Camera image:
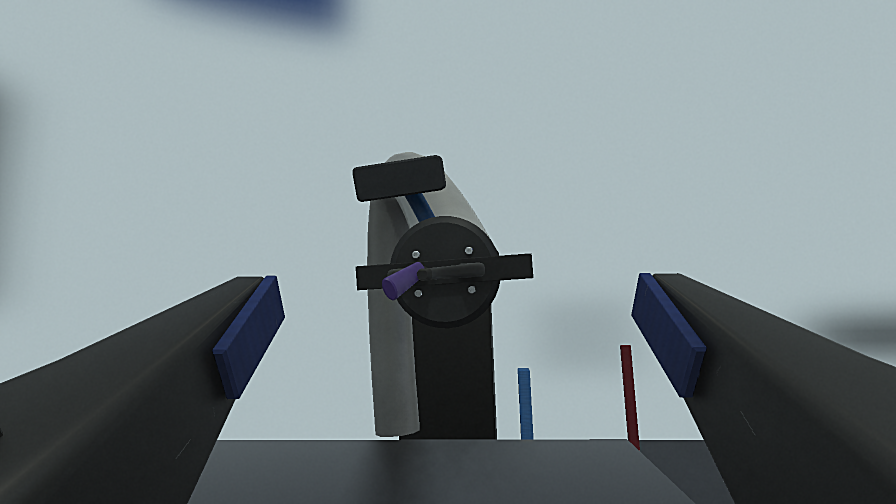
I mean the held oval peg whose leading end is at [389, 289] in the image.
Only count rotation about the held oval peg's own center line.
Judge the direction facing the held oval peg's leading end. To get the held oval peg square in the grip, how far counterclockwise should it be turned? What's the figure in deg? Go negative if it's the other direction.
-21
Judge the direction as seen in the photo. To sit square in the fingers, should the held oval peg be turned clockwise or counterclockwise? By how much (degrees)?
clockwise, 21 degrees
